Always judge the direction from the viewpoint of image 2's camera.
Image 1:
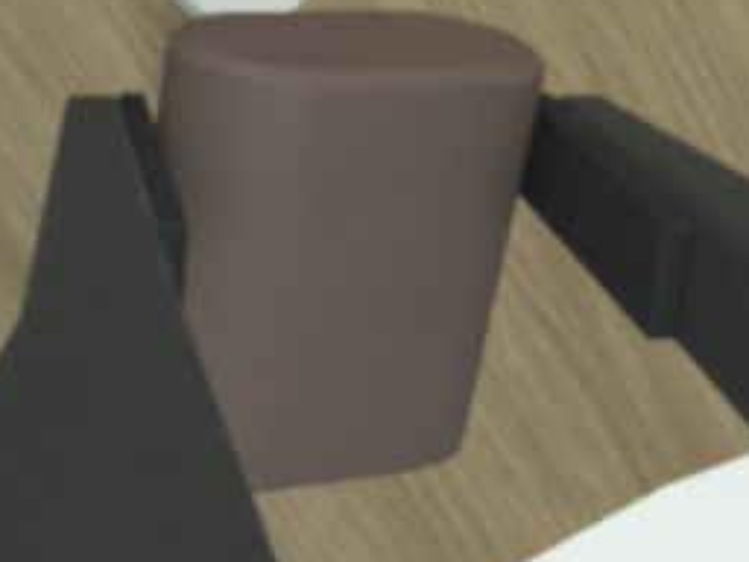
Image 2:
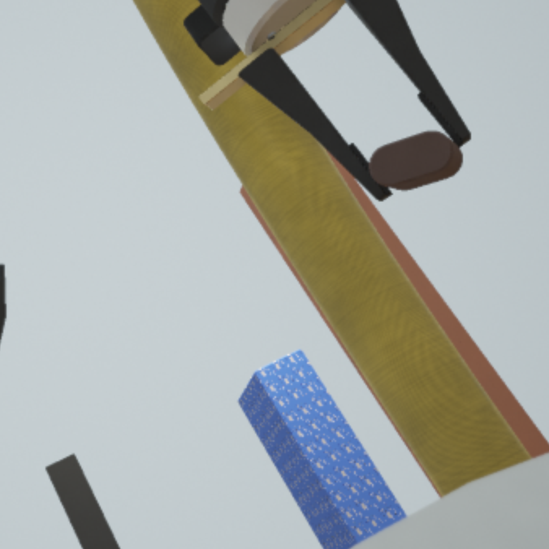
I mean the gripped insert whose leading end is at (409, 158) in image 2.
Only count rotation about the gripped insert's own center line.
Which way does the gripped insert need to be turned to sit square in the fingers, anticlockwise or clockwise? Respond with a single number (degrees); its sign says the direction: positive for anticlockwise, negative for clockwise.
20

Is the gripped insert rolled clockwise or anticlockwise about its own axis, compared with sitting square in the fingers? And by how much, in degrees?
clockwise, 20°
